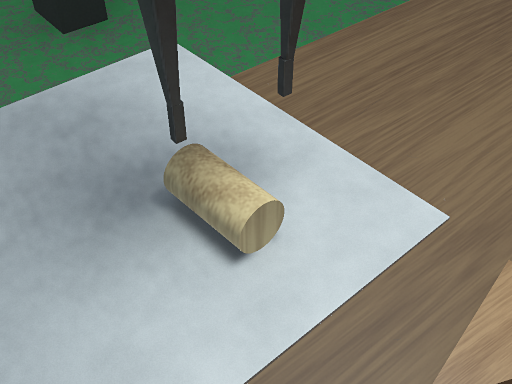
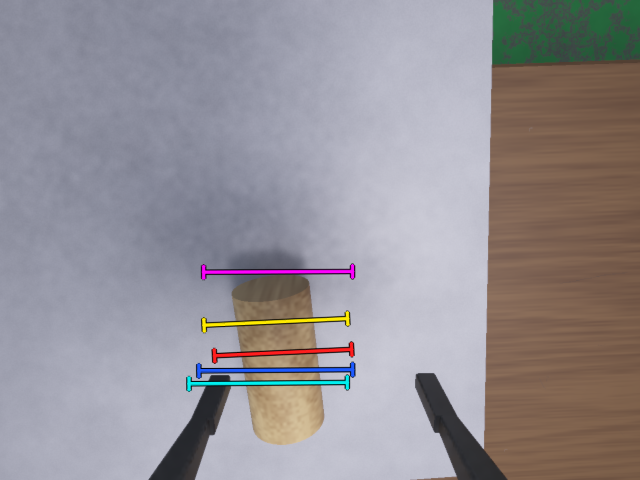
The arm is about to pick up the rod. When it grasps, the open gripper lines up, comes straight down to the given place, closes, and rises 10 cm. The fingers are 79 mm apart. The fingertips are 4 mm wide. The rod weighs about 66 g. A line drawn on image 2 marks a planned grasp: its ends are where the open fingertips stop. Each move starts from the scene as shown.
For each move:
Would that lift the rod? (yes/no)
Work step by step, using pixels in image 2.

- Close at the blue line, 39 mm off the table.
Open fingertips: [198, 370] and [352, 369]
Way in: clear.
The fingers overlap it by 3 mm from their tips.
They meet a corner or a slope.
That's too steep for friction to hold.
Answer: no

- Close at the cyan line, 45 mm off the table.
Open fingertips: [189, 383] and [347, 382]
Way in: clear.
Between the pads: nothing. They close 4 mm short of it.
Answer: no

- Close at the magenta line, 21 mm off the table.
Open fingertips: [203, 272] and [352, 271]
Way in: clear.
Between the pads: nothing. They close 4 mm to the side of it.
Answer: no
